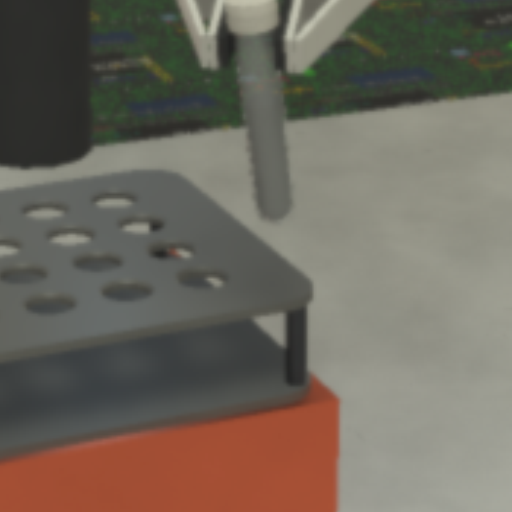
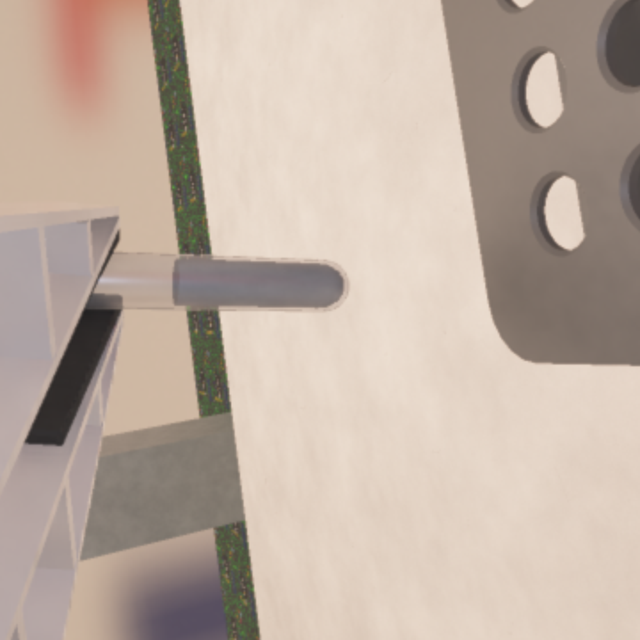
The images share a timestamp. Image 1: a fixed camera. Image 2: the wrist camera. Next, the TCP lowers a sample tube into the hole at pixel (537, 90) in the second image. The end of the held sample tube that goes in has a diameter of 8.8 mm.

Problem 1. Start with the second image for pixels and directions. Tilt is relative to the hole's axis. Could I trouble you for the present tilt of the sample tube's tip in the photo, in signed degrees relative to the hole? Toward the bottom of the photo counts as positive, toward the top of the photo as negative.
+8.1°

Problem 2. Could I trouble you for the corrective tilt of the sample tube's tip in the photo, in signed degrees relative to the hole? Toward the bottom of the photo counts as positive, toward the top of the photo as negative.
-8.1°

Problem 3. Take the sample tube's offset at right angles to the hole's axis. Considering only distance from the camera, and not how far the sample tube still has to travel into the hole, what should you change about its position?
Move it closer to the camera

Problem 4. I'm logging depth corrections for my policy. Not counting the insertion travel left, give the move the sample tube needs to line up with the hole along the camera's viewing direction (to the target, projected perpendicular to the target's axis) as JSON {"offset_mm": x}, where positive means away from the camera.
{"offset_mm": -23.7}

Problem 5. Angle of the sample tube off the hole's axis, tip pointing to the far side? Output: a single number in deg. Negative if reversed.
-3.6

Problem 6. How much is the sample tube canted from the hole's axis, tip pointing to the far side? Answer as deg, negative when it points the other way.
-3.6
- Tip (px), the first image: (277, 222)
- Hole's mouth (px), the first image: (126, 290)
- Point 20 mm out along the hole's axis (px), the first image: (125, 208)
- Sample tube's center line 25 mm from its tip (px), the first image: (264, 117)
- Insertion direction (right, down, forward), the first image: [0.02, 0.92, 0.39]
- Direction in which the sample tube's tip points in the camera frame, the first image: [0.15, 0.87, 0.47]
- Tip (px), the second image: (347, 286)
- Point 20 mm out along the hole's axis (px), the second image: (420, 93)
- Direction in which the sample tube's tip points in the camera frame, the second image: [0.95, 0.03, 0.32]
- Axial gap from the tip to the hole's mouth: 22.8 mm
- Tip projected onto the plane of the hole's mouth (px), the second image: (460, 271)
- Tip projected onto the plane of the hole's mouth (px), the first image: (275, 318)
